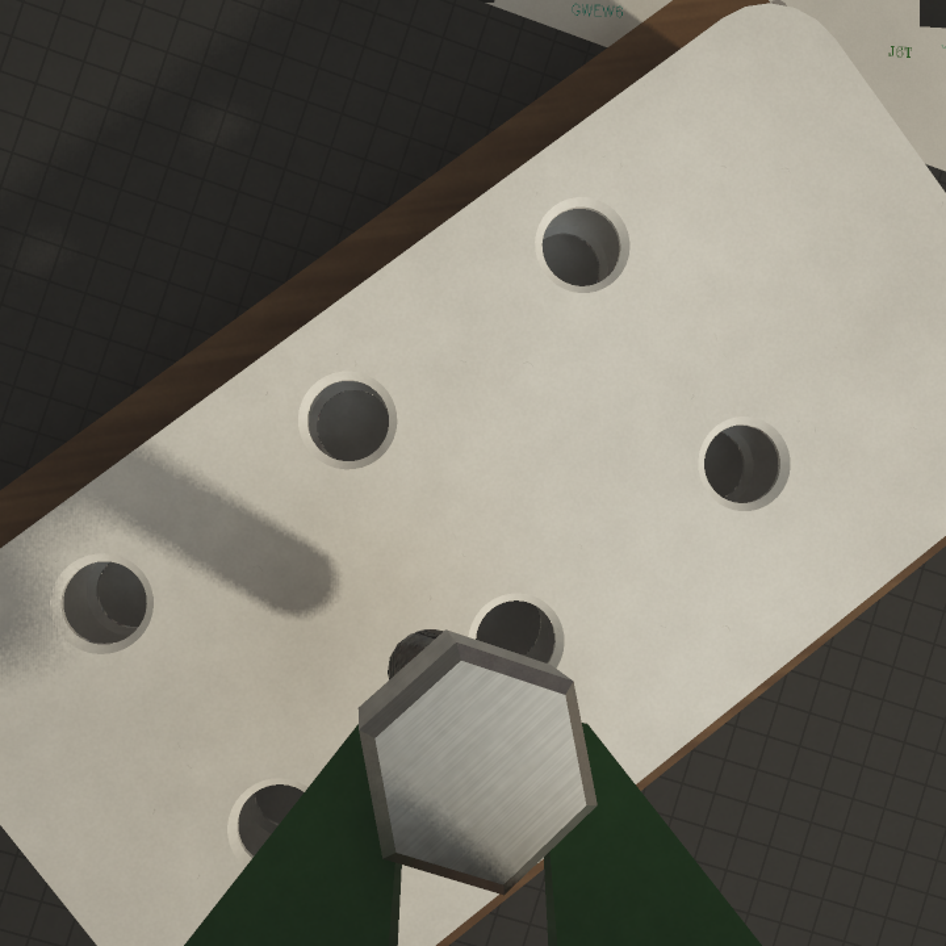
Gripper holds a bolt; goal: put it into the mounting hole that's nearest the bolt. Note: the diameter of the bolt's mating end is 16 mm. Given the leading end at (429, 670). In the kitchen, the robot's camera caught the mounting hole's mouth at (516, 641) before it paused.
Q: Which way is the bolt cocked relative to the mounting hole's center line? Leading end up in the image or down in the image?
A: down
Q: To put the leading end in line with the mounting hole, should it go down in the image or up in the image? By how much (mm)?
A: up, 0.5 mm
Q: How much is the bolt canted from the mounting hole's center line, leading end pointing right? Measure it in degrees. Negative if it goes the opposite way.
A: -4
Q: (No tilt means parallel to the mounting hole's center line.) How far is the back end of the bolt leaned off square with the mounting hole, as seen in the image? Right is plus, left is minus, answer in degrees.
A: 4°
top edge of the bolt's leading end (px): (429, 631)
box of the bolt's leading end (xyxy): [391, 631, 468, 709]
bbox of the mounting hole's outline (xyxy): [476, 601, 556, 682]
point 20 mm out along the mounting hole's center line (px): (529, 661)
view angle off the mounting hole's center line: 13 degrees
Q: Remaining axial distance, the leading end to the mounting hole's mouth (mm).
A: Can't tell exactly when looking along the axis: about 16 to 36 mm. A look from the side would settle it.
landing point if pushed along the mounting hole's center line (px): (426, 645)
